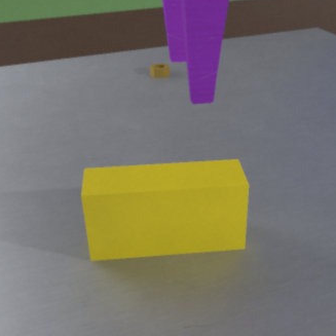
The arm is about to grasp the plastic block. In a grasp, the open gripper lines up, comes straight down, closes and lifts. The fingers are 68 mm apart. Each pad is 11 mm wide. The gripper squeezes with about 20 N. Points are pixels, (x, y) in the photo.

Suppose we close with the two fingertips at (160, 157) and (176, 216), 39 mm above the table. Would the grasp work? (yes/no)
yes
